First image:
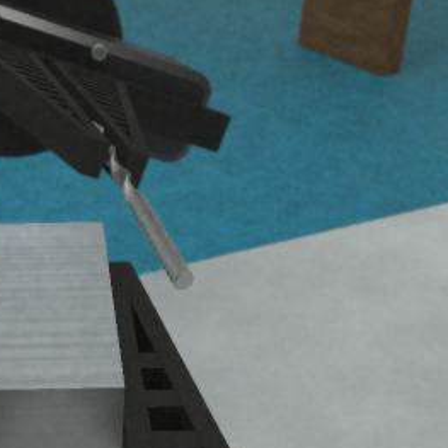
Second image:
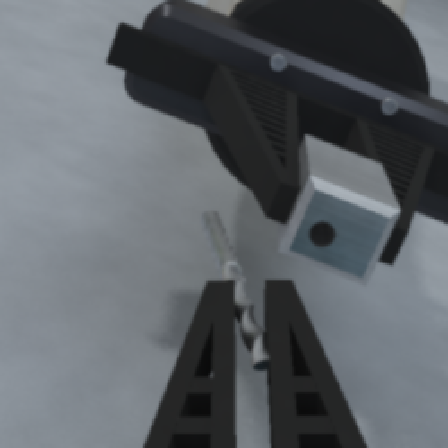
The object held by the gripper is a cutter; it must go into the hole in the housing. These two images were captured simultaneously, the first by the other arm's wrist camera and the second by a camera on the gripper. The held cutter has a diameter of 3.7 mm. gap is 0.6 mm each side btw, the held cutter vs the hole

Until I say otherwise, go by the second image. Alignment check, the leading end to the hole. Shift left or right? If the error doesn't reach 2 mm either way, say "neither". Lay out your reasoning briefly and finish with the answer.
Leading end at x=210, y=218, hole at x=322, y=234
Gap along the axis ≈ 0.7 mm
Pushed straight in, it lands at x=210, y=217
Its miss has a component of 112.6 px left
Scale that way ≈ 5.45 px/mm
Offset = 112.6 / 5.45 = 20.7 mm
Final answer: right
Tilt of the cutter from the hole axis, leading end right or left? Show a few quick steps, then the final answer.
Leading end at x=210, y=218
50 mm back along its center line: x=257, y=343
If it were straight, that would be at x=184, y=323
The difference has a component of 73.4 px right
At about 7.32 px/mm, that's 73.4 / 7.32 = 10.0 mm
Its back end leans asin(10.0 / 50) = 12° that way, so its leading end points left
Final answer: left
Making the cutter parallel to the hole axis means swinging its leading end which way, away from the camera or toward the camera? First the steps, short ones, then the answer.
Leading end at x=210, y=218
50 mm back along its center line: x=257, y=343
If it were straight, that would be at x=184, y=323
The difference has a component of 19.7 px away from the camera
At about 6.81 px/mm, that's 19.7 / 6.81 = 2.9 mm
Its back end leans asin(2.9 / 50) = 3° that way, so its leading end points toward the camera
Final answer: away
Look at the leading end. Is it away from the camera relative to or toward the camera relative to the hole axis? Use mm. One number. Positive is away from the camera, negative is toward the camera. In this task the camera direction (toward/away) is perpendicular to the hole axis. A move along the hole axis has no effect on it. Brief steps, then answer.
The second image: leading end at x=210, y=218, hole at x=322, y=234
The first image: leading end at x=184, y=282, hole at x=62, y=264
Let g be the gap along the axis, d the offset away from the second image's camera, and s the offset to the right in the second image
s ≈ -20.7 mm
In the second image it looks -5.3 mm out along the axis: 0.3 g + 0.94 d + 0.18 s = -5.3
In the first image it looks -4.3 mm out along the axis: 0.59 g - 0.75 d + 0.3 s = -4.3
Solving: g = 0.8 mm, d = -1.9 mm
Final answer: -1.9
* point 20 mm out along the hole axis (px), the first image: x=58, y=198
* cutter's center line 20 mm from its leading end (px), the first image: x=145, y=216
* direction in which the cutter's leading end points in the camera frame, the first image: [0.22, 0.52, -0.83]
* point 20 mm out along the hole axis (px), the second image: x=326, y=270
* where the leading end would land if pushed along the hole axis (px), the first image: x=184, y=285
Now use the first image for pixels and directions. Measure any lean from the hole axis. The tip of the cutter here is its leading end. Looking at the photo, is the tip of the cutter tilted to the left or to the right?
To the right.
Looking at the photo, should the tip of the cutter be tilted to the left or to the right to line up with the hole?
To the left.
